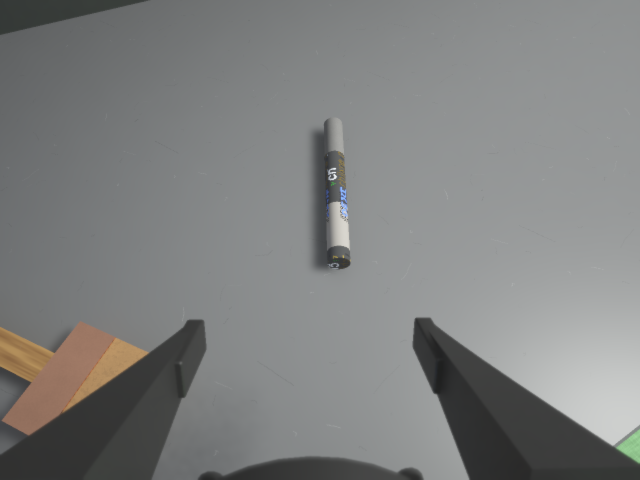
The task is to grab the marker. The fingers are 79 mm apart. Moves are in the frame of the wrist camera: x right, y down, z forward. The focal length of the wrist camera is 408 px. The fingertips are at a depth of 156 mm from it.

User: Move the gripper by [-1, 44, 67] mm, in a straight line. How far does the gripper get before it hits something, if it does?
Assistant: All the way

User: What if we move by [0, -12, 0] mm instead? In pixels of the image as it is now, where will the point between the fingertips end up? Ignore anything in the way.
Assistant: [310, 302]

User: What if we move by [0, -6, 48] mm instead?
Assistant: [312, 298]

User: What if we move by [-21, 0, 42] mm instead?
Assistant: [269, 313]

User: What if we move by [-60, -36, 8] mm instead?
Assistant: [160, 239]

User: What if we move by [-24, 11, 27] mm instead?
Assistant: [256, 344]

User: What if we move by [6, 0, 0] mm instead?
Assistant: [326, 333]

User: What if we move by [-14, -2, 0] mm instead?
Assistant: [274, 327]

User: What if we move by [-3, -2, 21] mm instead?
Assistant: [304, 318]
